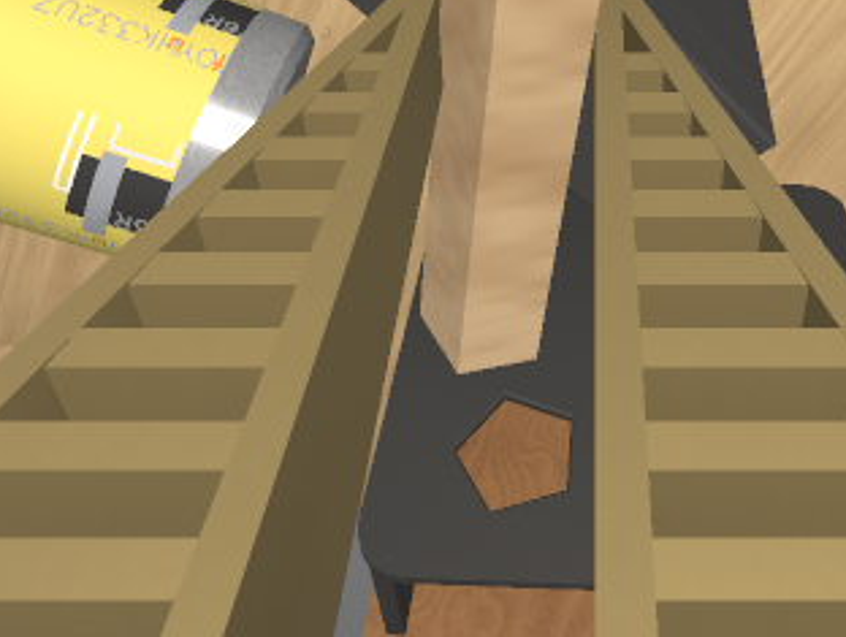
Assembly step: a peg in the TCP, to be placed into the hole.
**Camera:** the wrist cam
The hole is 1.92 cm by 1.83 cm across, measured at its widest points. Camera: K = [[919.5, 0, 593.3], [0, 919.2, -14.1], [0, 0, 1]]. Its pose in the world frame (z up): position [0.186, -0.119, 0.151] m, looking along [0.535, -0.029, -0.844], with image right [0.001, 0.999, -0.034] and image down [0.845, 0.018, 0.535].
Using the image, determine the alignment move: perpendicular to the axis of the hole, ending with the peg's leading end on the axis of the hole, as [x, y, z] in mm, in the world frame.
[0.0, 2.0, -5.5]

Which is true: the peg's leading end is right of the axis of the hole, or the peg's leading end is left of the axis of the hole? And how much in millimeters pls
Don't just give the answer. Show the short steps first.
Tip at x=485, y=325, hole at x=517, y=449
Gap along the axis ≈ 37.5 mm
Pushed straight in, it lands at x=500, y=483
Its miss has a component of 19.9 px left
Scale that way ≈ 6.47 px/mm
Offset = 19.9 / 6.47 = 3.1 mm
So: left, 3.1 mm

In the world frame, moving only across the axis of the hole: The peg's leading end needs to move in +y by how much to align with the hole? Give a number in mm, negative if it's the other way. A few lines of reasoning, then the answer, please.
Move right ≈ 3.1 mm, along [0.00, 0.98, -0.20]
Move away from the camera ≈ 5.0 mm, along [0.00, -0.20, -0.98]
y: 3.1 × 0.98 + 5.0 × -0.2 = 2.0 mm
So: 2.0

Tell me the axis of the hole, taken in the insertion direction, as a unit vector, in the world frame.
[1.00, 0.00, 0.00]

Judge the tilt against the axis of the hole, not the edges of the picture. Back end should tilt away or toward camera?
away

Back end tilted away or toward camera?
toward

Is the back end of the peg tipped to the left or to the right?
right

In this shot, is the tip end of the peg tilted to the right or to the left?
It's tilted to the left.

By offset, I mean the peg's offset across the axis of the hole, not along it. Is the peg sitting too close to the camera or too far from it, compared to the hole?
Too close

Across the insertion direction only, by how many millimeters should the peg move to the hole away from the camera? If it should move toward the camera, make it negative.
+5.0 mm

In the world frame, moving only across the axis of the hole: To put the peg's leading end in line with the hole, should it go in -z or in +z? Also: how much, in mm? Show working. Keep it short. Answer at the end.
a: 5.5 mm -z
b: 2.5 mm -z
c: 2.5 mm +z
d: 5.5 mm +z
Move right ≈ 3.1 mm, along [0.00, 0.98, -0.20]
Move away from the camera ≈ 5.0 mm, along [0.00, -0.20, -0.98]
z: 3.1 × -0.2 + 5.0 × -0.98 = -5.5 mm
So: a

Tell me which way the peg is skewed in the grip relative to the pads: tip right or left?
left

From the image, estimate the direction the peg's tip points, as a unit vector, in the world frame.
[0.99, -0.14, 0.00]
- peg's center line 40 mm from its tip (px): x=514, y=92
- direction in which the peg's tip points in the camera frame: [-0.14, 0.83, 0.54]
